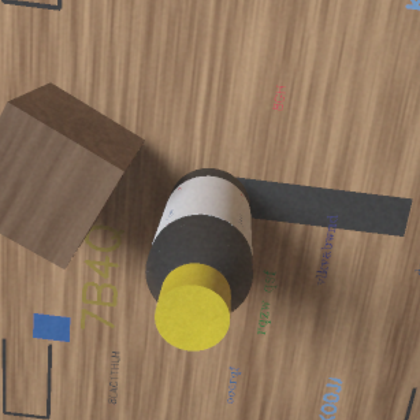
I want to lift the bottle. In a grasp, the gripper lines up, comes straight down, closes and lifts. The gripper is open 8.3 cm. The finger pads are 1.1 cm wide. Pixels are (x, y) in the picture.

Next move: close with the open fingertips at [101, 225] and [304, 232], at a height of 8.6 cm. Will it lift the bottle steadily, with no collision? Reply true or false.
false
